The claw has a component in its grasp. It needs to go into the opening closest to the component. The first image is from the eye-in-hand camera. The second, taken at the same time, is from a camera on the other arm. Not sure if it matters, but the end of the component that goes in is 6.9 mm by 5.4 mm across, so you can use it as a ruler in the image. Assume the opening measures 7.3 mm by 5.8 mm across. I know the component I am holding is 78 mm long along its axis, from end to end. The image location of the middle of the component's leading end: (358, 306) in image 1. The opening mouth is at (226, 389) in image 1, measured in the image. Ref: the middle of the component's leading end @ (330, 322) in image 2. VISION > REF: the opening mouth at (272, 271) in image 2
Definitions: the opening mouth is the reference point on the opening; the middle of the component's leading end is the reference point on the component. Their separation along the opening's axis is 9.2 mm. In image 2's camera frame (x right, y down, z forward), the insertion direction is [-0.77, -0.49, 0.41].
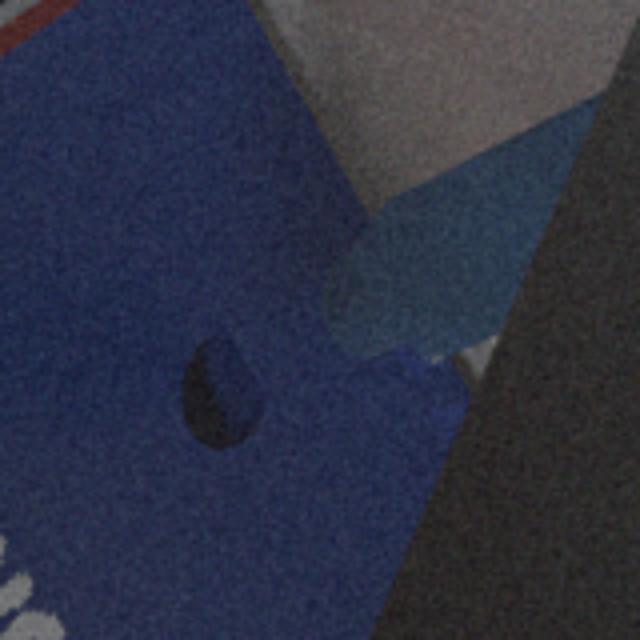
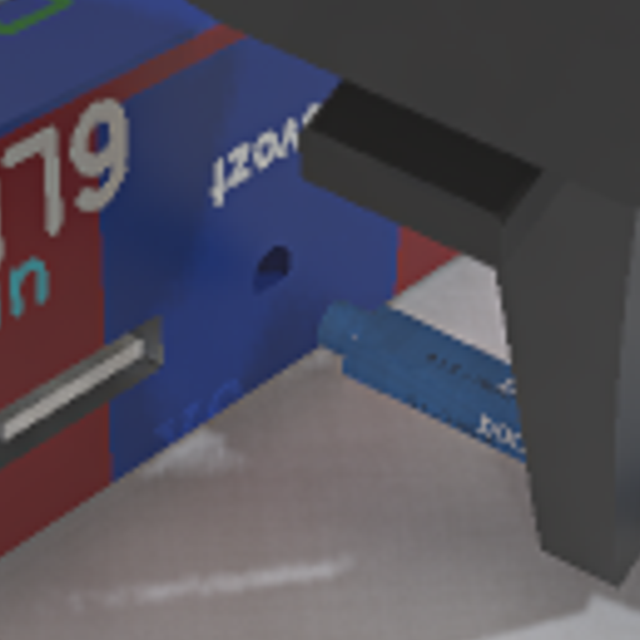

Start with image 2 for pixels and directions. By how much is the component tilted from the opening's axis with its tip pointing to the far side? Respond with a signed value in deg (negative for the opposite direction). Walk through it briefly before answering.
If it were straight, the component would be seen about 59° from end-on
It's seen about 69° from end-on
Its rear end leans 69 - 59 = 10° to the far side, so its tip points to the near side
Answer: -10

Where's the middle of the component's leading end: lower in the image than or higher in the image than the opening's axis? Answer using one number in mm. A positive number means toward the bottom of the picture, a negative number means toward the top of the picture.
2.4

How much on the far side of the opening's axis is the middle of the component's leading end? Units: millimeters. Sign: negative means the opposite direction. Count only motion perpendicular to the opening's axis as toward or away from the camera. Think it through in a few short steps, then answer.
Image 2: tip at (330, 322), opening at (272, 271)
Image 1: tip at (358, 306), opening at (226, 389)
Let g be the gap along the axis, d the offset away from image 2's camera, and s the offset downward in image 2
s ≈ 2.4 mm
In image 2 it looks 9.7 mm out along the axis: 0.84 g + 0.54 d = 9.7
In image 1 it looks -3.3 mm across the axis (down is positive): -0.99 d + 0.14 s = -3.3
Solving: g = 9.2 mm, d = 3.7 mm
Answer: 3.7

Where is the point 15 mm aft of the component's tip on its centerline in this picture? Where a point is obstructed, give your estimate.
(428, 370)

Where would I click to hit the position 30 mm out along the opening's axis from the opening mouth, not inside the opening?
(453, 364)

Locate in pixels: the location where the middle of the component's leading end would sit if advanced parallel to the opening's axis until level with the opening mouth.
(277, 295)

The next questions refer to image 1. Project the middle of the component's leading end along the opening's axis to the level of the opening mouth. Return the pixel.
(258, 330)

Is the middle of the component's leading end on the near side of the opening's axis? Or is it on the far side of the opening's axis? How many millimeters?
far side, 3.0 mm

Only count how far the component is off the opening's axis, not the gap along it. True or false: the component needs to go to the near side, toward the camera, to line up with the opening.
True
